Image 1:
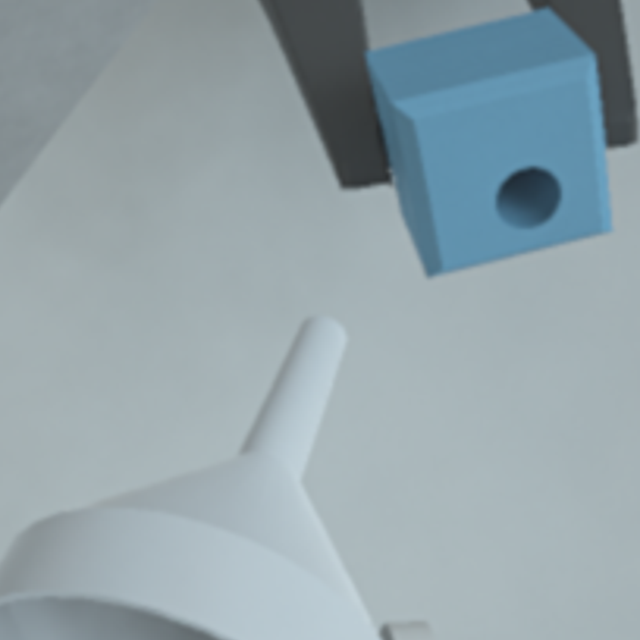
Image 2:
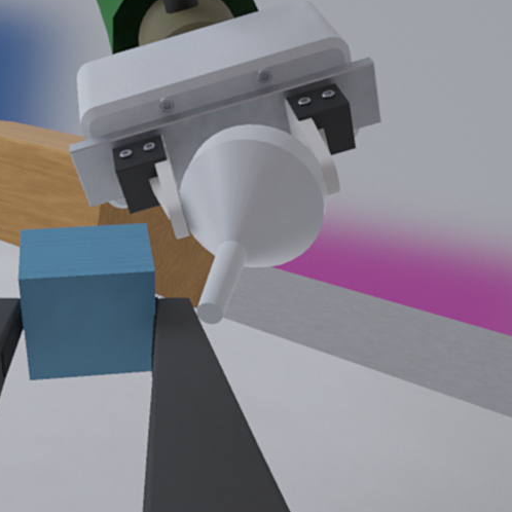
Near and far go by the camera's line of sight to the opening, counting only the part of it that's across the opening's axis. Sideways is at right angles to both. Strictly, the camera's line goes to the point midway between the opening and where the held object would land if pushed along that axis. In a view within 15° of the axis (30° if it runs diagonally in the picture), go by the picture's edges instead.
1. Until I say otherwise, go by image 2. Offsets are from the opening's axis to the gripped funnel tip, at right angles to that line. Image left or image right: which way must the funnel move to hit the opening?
Image left
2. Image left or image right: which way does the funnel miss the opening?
Image right
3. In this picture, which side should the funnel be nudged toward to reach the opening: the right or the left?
It should be nudged toward the left.
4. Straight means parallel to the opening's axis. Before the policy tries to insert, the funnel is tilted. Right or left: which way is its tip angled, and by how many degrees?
Left, 22 degrees
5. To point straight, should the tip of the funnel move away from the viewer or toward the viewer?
away
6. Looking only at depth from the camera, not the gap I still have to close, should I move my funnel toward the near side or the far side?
Toward the near side.
